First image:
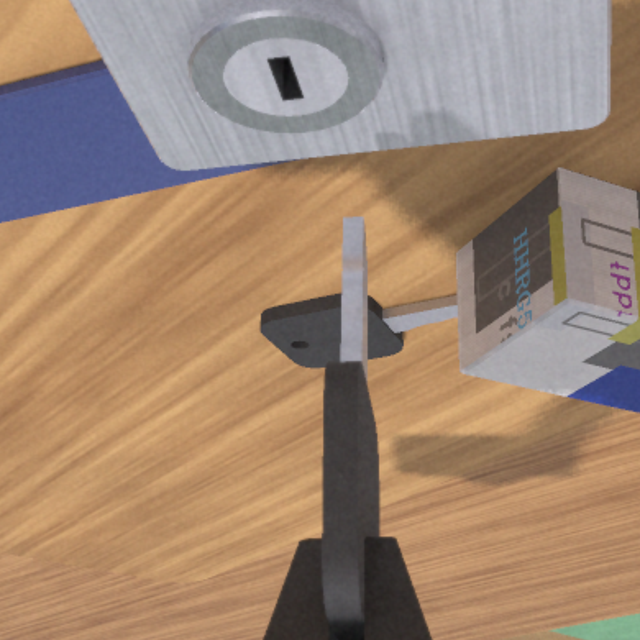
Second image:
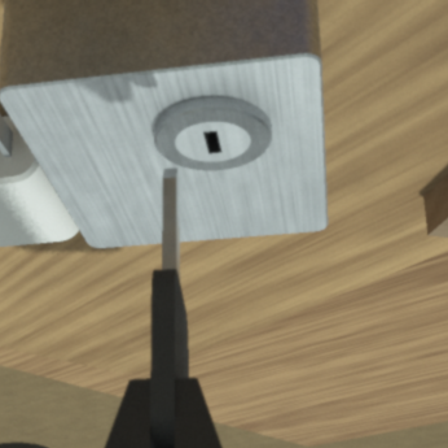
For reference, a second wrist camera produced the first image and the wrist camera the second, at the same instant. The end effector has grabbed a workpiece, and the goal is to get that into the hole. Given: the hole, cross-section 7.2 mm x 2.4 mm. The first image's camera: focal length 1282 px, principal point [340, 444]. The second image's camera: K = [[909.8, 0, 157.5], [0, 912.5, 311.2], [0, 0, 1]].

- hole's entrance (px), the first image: [285, 78]
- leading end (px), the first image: [354, 222]
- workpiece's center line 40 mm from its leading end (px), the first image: [353, 583]
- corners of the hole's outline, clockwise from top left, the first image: [266, 58], [289, 55], [304, 98], [282, 100]
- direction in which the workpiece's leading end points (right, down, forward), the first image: [0.01, -0.93, 0.36]
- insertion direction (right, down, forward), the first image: [0.01, -0.93, 0.36]
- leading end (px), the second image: [171, 171]
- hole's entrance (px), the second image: [212, 142]
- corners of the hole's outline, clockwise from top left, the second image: [202, 131], [216, 130], [222, 152], [208, 153]
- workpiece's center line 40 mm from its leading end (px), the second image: [171, 420]
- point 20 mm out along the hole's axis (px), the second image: [214, 248]
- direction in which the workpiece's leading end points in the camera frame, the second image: [0.01, -0.93, 0.36]
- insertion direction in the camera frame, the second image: [0.01, -0.93, 0.36]
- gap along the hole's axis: 11 mm
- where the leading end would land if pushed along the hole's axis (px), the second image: [171, 110]
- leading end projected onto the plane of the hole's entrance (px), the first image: [354, 133]

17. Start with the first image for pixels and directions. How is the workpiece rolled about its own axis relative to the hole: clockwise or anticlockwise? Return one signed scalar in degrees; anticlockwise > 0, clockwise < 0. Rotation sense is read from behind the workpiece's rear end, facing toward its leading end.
-5

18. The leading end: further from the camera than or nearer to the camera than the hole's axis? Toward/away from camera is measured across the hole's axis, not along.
further

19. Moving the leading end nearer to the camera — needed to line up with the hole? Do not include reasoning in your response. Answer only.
yes

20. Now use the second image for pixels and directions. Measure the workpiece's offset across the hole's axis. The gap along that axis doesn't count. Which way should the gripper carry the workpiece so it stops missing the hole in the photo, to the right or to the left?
It should carry it to the right.

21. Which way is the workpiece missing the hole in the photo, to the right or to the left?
It's missing it to the left.

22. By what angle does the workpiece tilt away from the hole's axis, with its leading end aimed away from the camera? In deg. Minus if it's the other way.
0
